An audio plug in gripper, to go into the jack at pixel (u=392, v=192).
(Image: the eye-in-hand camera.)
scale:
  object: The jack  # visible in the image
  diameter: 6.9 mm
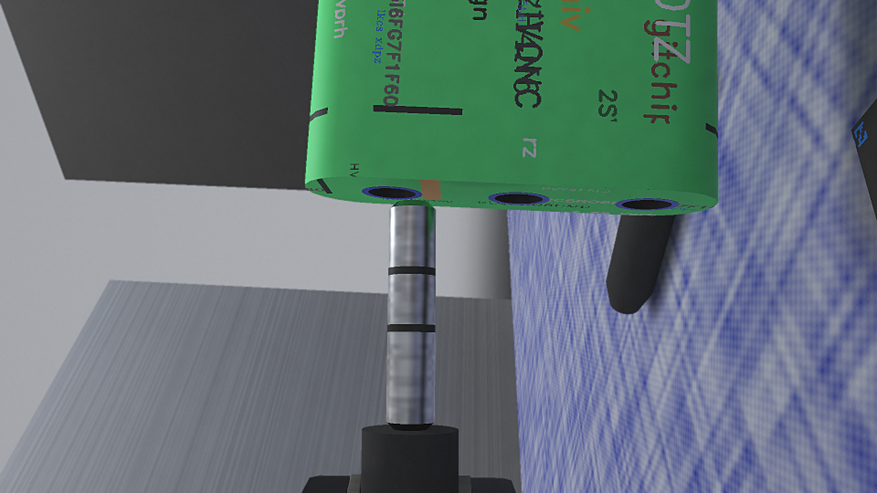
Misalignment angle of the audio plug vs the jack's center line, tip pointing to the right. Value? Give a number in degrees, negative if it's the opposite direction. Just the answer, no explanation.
-2.4

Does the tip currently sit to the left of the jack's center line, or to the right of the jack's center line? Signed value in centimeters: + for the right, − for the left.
0.30

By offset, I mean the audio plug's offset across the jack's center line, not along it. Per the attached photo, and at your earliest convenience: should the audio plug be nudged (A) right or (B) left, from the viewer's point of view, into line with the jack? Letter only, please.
B

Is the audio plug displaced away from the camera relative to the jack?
No
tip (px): (412, 202)
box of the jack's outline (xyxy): [368, 187, 415, 197]
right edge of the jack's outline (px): (415, 194)
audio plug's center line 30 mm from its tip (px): (410, 429)
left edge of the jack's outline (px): (368, 191)
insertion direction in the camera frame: [0.05, -0.99, 0.14]
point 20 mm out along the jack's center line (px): (383, 331)
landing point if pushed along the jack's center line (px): (413, 185)
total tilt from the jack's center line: 2.5°
